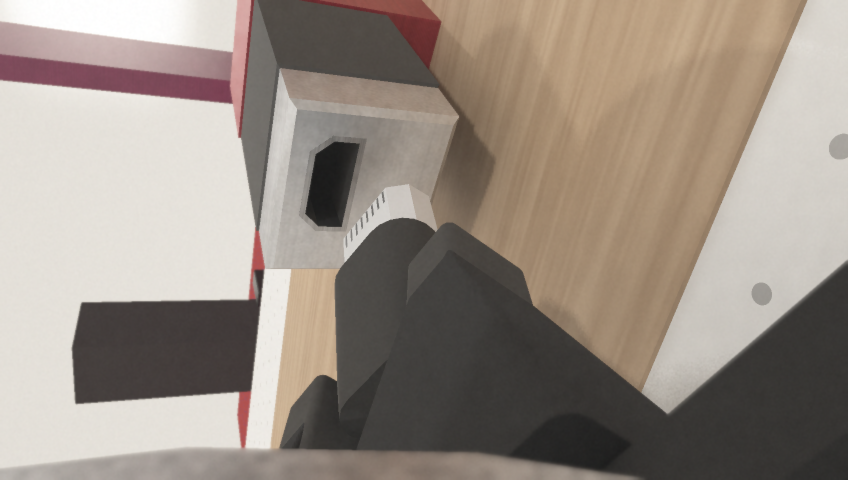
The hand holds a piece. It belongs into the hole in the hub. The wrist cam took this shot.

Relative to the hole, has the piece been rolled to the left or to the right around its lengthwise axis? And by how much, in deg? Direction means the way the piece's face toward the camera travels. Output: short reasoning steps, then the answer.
Across its tip, its midline runs from (363, 213) to (397, 231)
Matched to the hole, that would run from (360, 219) to (400, 225)
So it's rolled about 24° to the right
So: right, 24°

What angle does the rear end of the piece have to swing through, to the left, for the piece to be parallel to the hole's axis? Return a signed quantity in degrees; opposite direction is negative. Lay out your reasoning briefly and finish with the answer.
Tip at (380, 222)
20 mm back along its center line: (390, 292)
If it were straight, that would be at (411, 294)
The difference has a component of 18.8 px to the left
At about 6.18 px/mm, that's 18.8 / 6.18 = 3.0 mm
Its rear end leans asin(3.0 / 20) = 9° that way, so its tip points to the right
So: -9

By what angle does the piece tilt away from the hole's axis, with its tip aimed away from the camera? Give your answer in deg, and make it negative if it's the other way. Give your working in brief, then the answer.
If it were straight, the piece would be seen about 39° from end-on
It's seen about 35° from end-on
Its rear end leans 39 - 35 = 4° nearer to the camera, so its tip points further from the camera
So: 4

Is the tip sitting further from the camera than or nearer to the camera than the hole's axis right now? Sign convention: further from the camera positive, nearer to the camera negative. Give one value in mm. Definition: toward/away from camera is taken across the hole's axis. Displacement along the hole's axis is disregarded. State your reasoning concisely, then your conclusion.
Tip at (380, 222), hole at (330, 186)
Gap along the axis ≈ 11.7 mm
Pushed straight in, it lands at (366, 188)
Its miss has a component of 14.8 px further from the camera
Scale that way ≈ 4.14 px/mm
Offset = 14.8 / 4.14 = 3.6 mm
So: 3.6
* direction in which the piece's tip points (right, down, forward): [-0.13, -0.59, 0.80]
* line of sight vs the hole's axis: 35°
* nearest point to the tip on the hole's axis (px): (342, 220)
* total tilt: 10°
